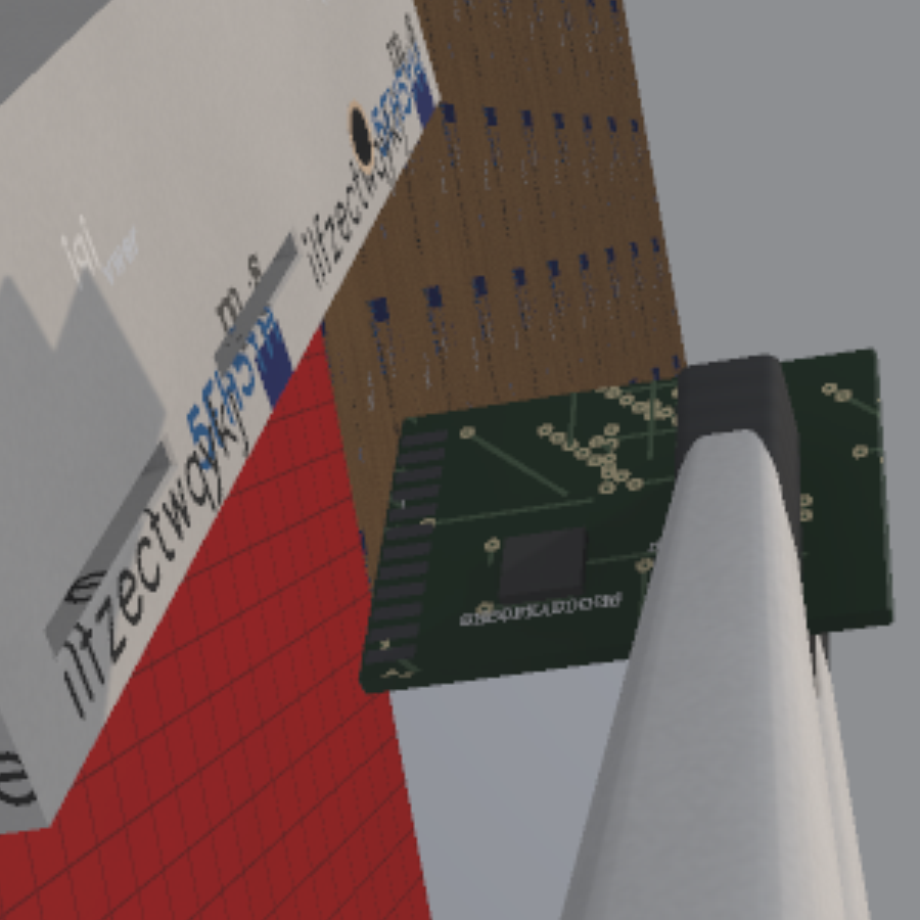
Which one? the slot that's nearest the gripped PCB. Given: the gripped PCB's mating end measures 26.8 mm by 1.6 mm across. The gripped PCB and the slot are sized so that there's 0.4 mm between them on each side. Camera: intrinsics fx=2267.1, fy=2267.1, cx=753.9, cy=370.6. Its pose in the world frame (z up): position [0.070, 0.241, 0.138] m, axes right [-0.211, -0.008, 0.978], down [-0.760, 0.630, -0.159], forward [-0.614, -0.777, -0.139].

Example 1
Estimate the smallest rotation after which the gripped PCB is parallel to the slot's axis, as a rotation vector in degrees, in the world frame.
[0, 1, 0]
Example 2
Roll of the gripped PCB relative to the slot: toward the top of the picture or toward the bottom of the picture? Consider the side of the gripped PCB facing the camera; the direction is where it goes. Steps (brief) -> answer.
Across its leading end, its midline runs from [380, 541] to [386, 556]
Matched to the slot, that would run from [380, 539] to [386, 558]
So it's rolled about 16° toward the bottom of the picture
Answer: Down
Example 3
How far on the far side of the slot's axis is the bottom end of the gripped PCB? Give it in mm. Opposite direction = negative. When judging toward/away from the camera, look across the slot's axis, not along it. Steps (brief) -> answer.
Leading end at [383, 548], slot at [116, 541]
Gap along the axis ≈ 17.6 mm
Pushed straight in, it lands at [160, 583]
Its miss has a component of 37.2 px further from the camera
Scale that way ≈ 5.66 px/mm
Offset = 37.2 / 5.66 = 6.6 mm
Answer: 6.6
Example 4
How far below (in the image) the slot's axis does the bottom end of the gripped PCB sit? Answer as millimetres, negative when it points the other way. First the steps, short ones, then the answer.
Leading end at [383, 548], slot at [116, 541]
Gap along the axis ≈ 17.6 mm
Pushed straight in, it lands at [160, 583]
Its miss has a component of 48.2 px toward the bottom of the picture
Scale that way ≈ 13.59 px/mm
Offset = 48.2 / 13.59 = 3.5 mm
Answer: 3.5
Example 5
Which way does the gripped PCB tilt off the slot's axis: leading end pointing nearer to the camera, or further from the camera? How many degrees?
Nearer, 1°
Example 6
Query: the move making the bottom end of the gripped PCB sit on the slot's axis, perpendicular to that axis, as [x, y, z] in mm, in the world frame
[7.0, 2.7, 0.0]
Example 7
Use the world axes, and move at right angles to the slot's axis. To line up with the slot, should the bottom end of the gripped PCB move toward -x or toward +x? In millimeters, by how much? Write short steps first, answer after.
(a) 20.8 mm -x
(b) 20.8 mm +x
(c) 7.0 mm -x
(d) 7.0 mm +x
Move toward the bottom of the picture ≈ -3.5 mm, along [-0.76, 0.65, 0.00]
Move further from the camera ≈ -6.6 mm, along [-0.65, -0.76, 0.00]
x: -3.5 × -0.76 + -6.6 × -0.65 = 7.0 mm
Answer: d
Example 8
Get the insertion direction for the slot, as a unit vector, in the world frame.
[0.00, 0.00, -1.00]
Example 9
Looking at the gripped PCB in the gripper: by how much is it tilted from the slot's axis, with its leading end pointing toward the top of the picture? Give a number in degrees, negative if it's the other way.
1
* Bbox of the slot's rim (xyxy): [47, 438, 175, 660]
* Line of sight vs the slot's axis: 66°
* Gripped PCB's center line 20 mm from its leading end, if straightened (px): [646, 508]
